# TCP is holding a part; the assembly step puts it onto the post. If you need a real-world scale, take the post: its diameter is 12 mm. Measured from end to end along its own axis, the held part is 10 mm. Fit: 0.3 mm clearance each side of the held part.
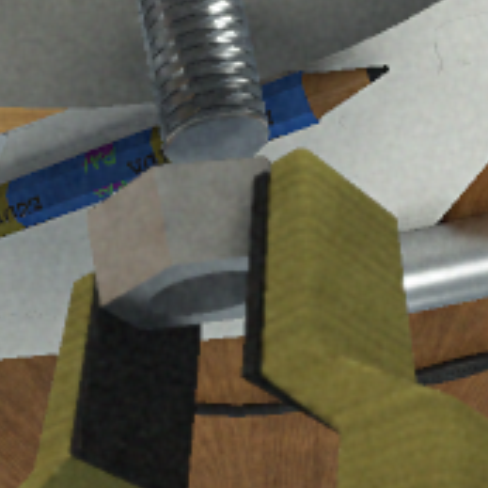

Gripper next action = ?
Swing the part's rear end 3 degrees toward the camera, pivoting on its leading end. Shift the part 3.8 mm right and 4.1 mm away from the camera. Then guide it straight on.
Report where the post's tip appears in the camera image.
(217, 145)
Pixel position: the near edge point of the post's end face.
(213, 119)
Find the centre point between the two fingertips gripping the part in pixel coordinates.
(225, 254)
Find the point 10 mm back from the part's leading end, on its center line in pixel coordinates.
(209, 292)
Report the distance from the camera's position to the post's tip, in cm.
12.3 cm
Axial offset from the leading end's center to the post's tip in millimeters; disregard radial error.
7.9 mm
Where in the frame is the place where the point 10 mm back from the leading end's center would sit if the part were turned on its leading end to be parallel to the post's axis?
(207, 290)
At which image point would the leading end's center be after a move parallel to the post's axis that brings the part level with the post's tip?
(179, 134)
